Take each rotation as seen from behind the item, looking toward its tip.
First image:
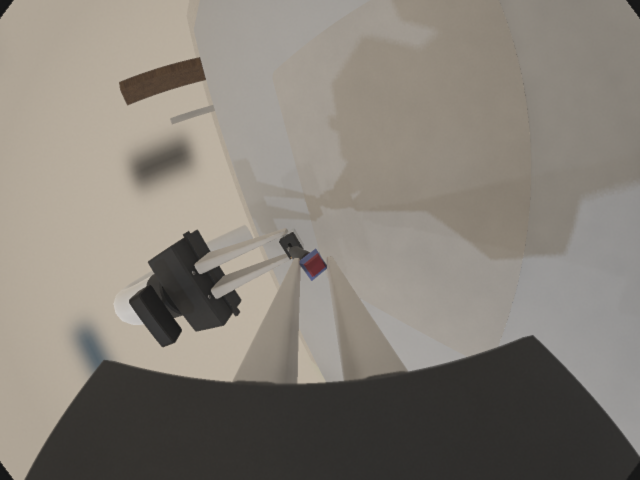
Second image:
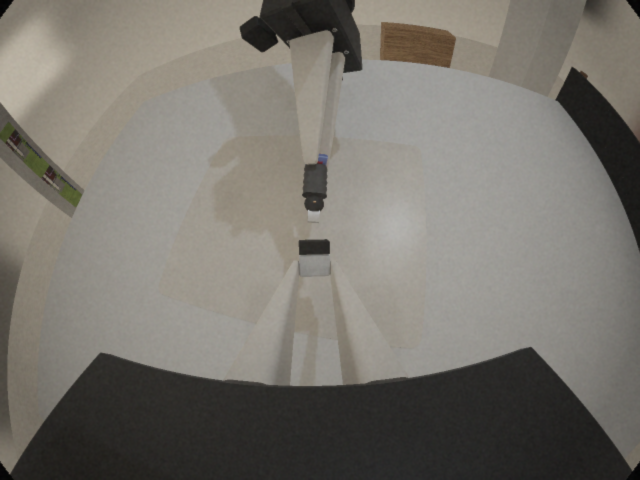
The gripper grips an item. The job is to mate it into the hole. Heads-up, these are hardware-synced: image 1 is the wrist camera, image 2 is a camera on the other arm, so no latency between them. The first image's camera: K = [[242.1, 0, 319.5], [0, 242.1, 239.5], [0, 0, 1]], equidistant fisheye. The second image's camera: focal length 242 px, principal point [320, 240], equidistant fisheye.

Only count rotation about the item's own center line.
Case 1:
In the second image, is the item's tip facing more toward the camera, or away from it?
toward

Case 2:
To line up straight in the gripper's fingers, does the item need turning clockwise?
yes
